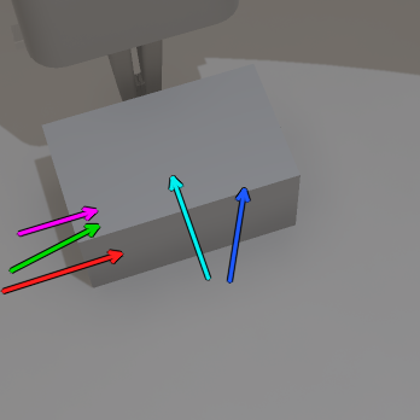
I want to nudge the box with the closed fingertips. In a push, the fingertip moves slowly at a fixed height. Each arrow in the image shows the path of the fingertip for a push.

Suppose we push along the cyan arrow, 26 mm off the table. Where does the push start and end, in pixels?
From (208, 278) to (172, 178)

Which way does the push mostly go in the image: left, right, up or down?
up

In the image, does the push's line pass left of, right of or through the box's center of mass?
Through it

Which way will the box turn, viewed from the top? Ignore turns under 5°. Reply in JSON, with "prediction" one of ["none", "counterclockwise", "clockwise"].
{"prediction": "none"}
